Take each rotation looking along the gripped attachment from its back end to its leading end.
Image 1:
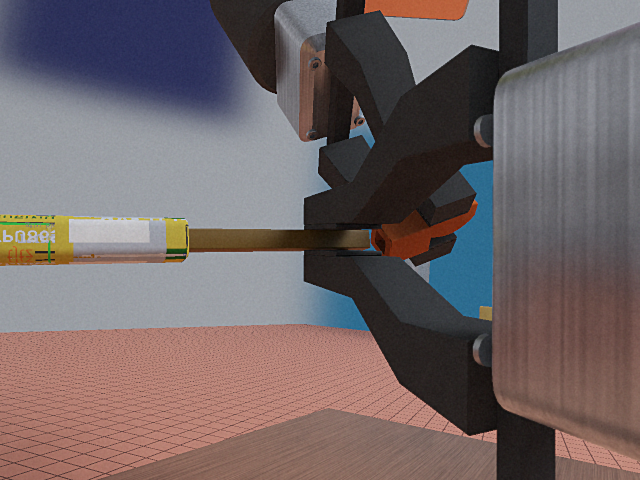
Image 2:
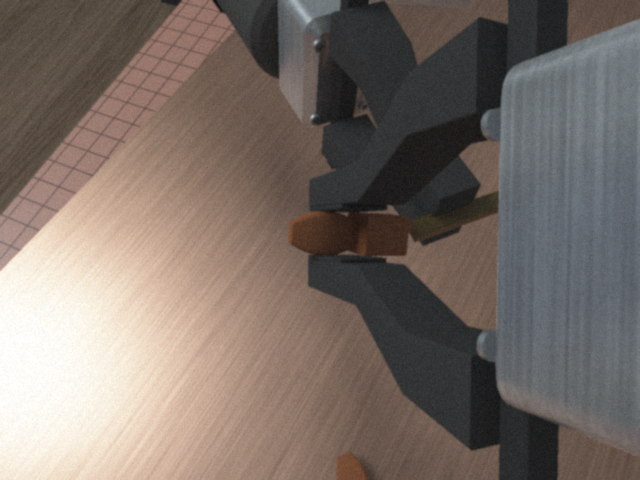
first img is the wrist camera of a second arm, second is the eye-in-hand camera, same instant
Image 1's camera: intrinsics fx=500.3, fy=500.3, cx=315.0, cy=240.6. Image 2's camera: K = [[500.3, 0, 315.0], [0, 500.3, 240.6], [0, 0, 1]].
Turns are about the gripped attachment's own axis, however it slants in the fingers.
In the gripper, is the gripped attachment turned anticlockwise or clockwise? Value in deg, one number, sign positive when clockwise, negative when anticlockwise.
7

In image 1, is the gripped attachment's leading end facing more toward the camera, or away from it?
toward

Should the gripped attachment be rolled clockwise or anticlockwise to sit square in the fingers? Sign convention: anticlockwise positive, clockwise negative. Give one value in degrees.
7
